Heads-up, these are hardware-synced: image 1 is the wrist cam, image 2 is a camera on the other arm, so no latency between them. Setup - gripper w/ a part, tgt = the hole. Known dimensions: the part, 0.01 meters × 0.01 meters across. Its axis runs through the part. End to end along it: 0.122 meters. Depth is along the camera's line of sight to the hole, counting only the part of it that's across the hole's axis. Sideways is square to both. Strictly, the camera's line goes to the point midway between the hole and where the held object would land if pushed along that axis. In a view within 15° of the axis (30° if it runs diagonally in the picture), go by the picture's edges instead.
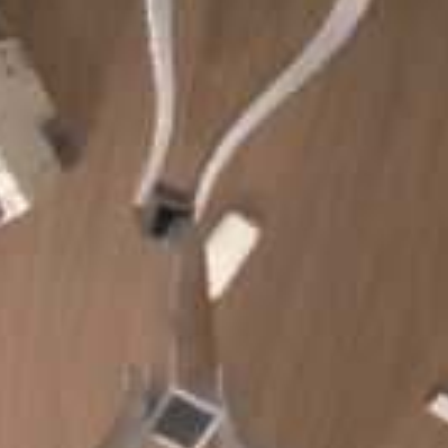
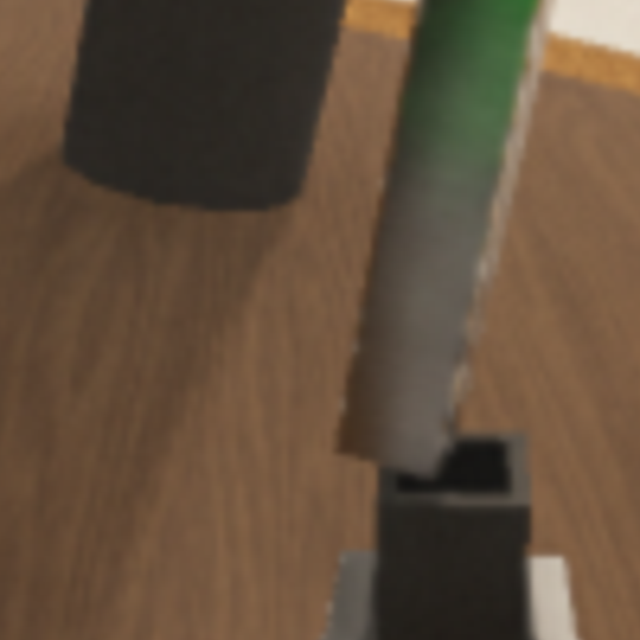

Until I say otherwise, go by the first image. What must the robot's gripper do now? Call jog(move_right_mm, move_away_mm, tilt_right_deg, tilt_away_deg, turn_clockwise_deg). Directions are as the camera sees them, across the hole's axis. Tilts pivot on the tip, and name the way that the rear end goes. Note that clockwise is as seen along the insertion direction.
jog(-2.1, -5.5, 7, 7, -11)
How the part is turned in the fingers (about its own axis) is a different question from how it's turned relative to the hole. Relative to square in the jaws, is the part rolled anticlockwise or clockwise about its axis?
clockwise
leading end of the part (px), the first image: (183, 236)
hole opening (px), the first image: (169, 223)
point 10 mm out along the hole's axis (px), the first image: (174, 233)
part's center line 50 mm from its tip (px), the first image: (183, 286)
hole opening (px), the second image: (454, 465)
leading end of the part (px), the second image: (397, 441)
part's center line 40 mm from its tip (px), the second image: (482, 25)
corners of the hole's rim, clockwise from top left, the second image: (400, 437), (509, 440), (511, 495), (395, 492)
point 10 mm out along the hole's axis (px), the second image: (456, 367)
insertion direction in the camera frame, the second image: [0.00, 0.83, 0.56]
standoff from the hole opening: 1.1 mm
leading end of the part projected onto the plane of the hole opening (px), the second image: (397, 451)
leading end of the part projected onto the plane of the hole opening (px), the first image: (182, 235)
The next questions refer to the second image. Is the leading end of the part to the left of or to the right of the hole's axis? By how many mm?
left, 5.3 mm
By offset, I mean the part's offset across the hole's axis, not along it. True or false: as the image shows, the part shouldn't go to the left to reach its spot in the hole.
True
